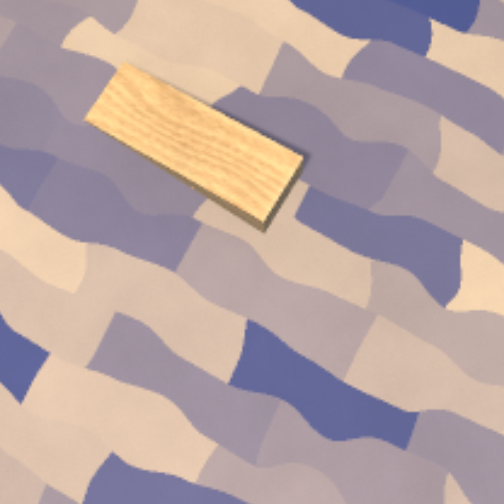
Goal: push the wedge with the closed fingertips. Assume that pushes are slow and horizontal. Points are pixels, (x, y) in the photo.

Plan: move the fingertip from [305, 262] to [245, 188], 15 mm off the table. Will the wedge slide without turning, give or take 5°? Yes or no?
Yes
